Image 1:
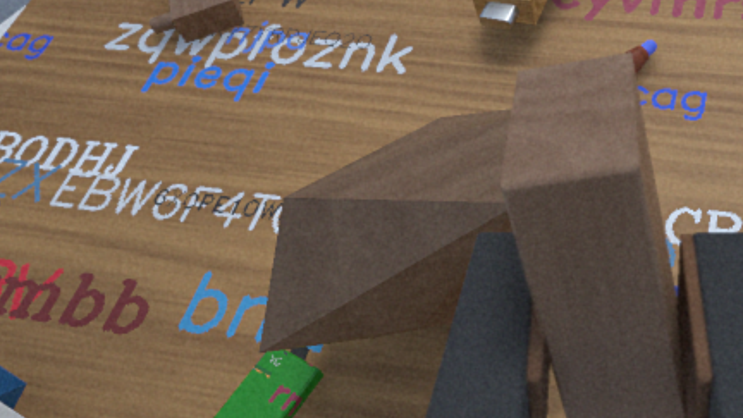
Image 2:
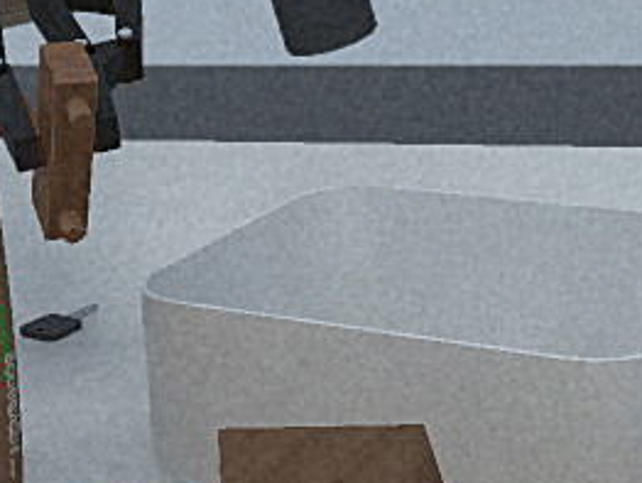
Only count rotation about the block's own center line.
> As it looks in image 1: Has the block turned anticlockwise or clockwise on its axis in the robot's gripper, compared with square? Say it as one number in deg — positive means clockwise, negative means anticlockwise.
-10
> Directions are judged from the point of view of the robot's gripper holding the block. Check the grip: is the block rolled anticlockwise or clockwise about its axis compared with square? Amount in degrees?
anticlockwise, 10°
